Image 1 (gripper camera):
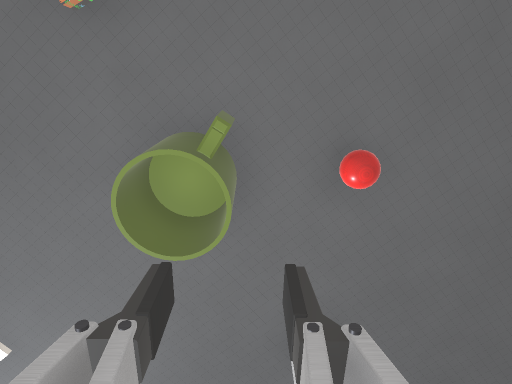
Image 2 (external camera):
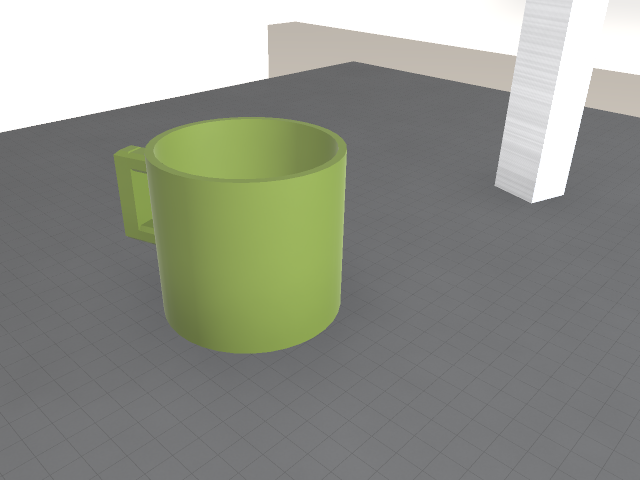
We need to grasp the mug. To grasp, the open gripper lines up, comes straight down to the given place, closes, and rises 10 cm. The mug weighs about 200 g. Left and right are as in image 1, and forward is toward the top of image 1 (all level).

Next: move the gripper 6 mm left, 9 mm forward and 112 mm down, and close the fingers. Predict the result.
It's held firmly, and lifts cleanly.

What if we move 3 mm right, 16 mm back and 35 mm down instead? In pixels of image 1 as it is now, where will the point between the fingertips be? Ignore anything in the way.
[238, 270]

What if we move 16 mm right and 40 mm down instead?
[258, 244]
